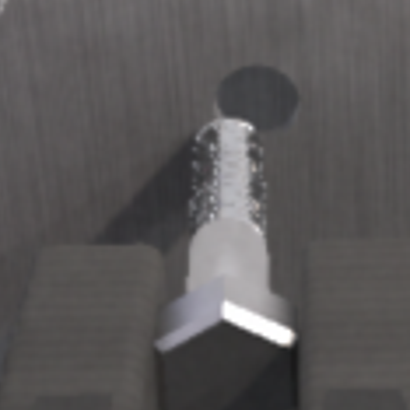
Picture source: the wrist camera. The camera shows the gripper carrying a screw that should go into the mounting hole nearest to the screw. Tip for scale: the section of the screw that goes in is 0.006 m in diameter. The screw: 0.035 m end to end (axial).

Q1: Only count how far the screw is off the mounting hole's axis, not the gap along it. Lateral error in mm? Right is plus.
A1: -2.3 mm
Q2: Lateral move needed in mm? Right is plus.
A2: 2.3 mm
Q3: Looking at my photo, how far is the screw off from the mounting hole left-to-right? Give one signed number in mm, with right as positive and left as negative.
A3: -2.3 mm
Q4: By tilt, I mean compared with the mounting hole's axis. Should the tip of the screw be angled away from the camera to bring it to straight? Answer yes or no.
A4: no
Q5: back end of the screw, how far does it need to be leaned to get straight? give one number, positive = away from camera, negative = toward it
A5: +4°
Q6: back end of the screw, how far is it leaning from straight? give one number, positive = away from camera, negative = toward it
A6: -4°
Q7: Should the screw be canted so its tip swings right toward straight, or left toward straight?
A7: Right
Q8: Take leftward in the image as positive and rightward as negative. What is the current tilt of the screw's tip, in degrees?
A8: 2°
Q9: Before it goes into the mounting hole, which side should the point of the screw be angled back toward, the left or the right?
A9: It should be angled back toward the right.
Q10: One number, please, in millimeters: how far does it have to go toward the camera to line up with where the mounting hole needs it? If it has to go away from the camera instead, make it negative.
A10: +3.9 mm
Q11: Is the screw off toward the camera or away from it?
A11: away
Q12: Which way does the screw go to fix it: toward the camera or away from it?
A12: Toward the camera, 3.9 mm.
